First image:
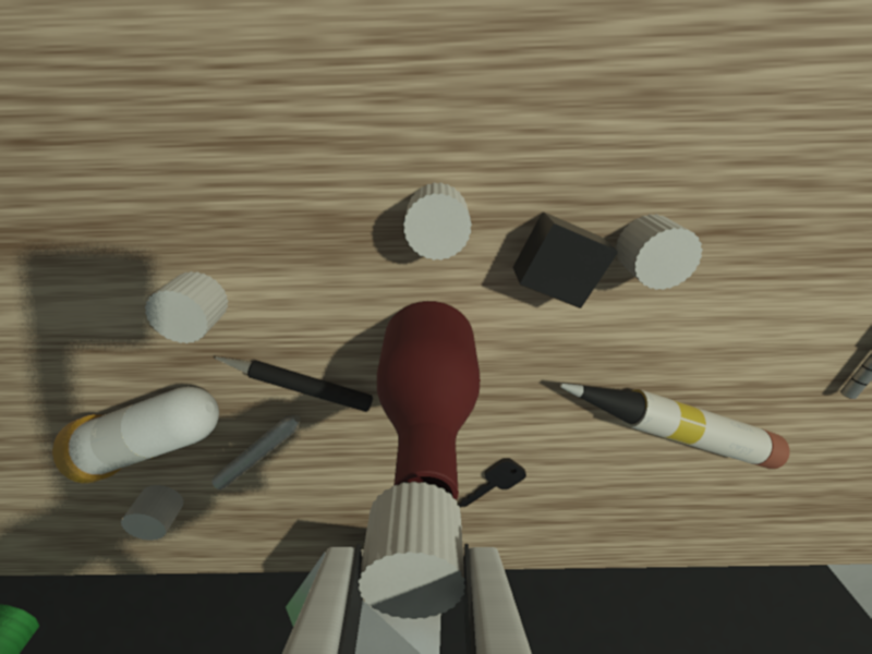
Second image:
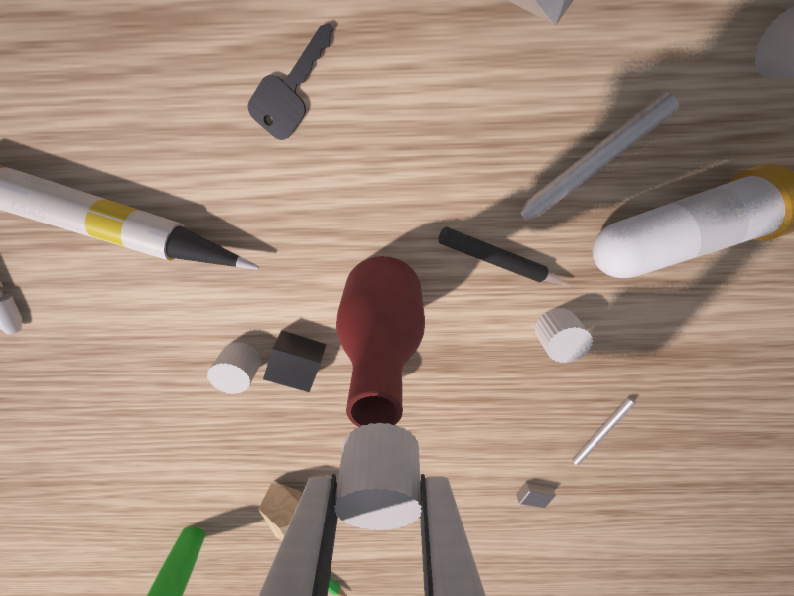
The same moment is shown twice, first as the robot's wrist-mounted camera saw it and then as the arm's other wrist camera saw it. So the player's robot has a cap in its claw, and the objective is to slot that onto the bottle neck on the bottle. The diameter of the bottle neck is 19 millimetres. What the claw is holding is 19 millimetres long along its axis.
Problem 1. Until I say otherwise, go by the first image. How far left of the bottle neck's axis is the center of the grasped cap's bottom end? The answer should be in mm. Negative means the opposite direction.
3

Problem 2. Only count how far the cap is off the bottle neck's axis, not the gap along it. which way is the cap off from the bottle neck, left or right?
left

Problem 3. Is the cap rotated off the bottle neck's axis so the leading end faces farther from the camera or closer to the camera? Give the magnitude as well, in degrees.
4.0° farther

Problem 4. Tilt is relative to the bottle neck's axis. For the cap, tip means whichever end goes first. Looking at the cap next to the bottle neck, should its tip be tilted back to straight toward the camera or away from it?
Its tip should be tilted back toward the camera.

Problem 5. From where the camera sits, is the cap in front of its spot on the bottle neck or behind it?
in front

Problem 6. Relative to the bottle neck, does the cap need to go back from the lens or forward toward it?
Back from the lens, 4 mm.
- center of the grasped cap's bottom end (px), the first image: (415, 515)
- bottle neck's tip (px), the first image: (425, 494)
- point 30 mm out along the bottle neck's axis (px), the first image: (423, 607)
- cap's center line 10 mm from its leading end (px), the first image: (413, 550)
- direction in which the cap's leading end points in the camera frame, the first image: [-0.01, -0.44, 0.90]
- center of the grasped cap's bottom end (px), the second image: (381, 446)
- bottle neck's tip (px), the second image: (374, 412)
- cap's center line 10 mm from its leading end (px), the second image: (379, 477)
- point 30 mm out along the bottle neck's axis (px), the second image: (367, 504)
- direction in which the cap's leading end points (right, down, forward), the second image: [0.01, -0.56, 0.83]
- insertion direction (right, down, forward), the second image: [0.00, -0.50, 0.87]
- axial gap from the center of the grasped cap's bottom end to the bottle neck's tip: 10 mm
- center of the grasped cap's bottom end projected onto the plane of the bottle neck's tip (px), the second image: (382, 421)
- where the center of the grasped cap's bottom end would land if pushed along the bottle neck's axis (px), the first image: (416, 484)

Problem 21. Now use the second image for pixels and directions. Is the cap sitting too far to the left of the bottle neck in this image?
No

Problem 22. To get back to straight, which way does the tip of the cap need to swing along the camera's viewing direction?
Away from the camera
